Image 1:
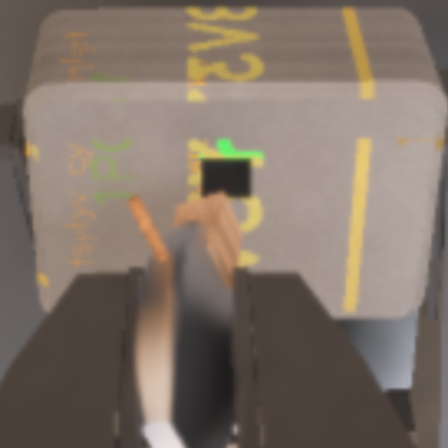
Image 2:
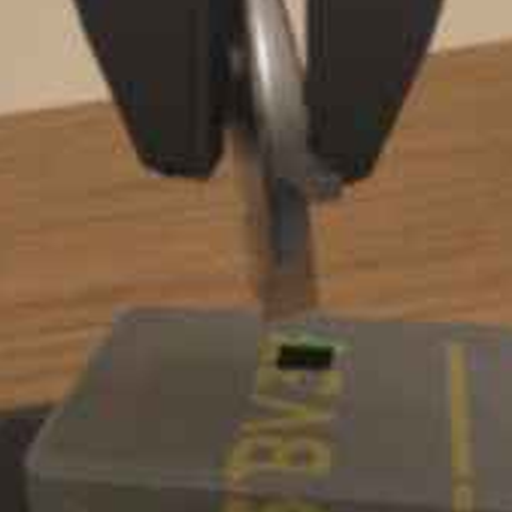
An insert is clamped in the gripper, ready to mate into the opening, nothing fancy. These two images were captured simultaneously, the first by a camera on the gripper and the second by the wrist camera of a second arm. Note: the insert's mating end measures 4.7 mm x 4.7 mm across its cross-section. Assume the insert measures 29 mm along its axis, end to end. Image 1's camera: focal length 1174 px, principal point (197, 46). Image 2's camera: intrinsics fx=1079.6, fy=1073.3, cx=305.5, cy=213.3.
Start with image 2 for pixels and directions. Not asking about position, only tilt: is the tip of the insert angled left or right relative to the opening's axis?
right
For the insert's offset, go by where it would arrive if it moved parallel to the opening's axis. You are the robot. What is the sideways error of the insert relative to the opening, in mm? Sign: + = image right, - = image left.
-1.8 mm
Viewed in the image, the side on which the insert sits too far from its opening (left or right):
Left
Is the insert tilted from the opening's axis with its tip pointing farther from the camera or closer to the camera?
closer
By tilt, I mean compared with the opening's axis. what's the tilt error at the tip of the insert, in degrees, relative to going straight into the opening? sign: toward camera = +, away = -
+2°
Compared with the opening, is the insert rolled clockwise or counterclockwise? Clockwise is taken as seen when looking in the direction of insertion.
counterclockwise
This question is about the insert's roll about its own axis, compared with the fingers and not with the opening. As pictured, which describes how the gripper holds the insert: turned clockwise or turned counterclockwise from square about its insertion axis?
It's held turned counterclockwise from square.
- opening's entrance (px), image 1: (226, 178)
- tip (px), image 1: (210, 217)
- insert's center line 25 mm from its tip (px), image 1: (178, 418)
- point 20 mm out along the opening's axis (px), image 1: (234, 323)
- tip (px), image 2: (284, 306)
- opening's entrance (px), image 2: (304, 357)
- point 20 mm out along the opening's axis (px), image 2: (309, 136)
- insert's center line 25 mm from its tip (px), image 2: (253, 12)
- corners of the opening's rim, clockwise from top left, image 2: (280, 343), (335, 346), (330, 372), (273, 368)
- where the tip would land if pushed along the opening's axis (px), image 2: (284, 359)
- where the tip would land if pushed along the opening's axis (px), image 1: (209, 184)
